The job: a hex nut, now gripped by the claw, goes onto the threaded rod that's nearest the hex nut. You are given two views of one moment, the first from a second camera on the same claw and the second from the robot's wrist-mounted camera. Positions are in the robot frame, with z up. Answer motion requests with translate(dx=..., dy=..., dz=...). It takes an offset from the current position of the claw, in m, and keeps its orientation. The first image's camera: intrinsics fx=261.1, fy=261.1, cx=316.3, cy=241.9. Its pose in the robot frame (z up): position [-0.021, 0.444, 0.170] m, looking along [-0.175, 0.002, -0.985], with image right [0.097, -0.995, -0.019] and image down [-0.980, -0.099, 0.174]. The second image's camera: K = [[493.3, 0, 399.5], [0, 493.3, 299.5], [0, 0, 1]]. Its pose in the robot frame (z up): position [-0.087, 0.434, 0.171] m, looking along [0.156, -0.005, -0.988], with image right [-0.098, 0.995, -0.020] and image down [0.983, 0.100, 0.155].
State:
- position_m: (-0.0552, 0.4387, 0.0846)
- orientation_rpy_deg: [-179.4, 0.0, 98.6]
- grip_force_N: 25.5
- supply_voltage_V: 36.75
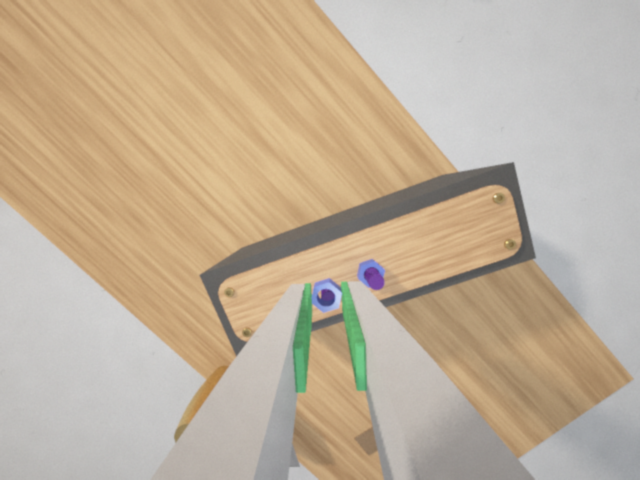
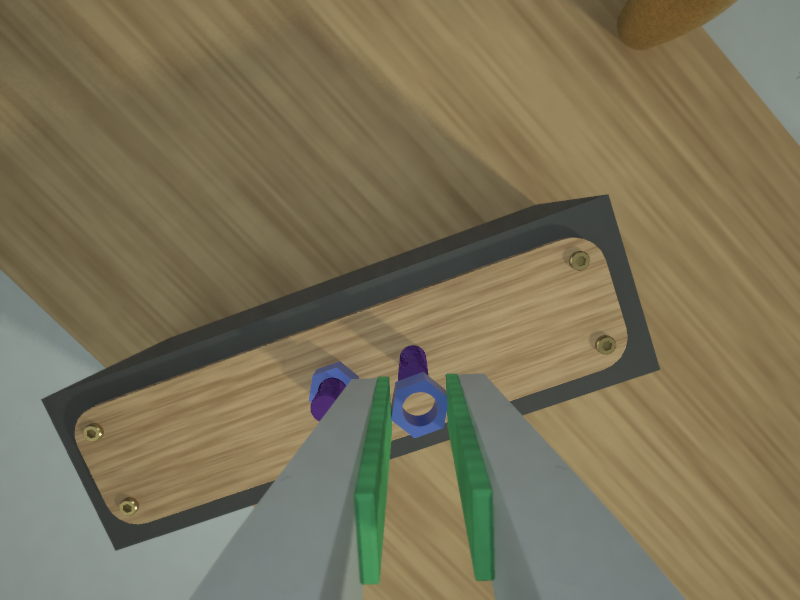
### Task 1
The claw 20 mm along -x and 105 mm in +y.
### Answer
translate(dx=-0.0200, dy=0.1050, dz=0.0000)

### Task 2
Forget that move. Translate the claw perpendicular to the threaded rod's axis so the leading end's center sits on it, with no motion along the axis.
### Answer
translate(dx=-0.0033, dy=-0.0012, dz=0.0000)
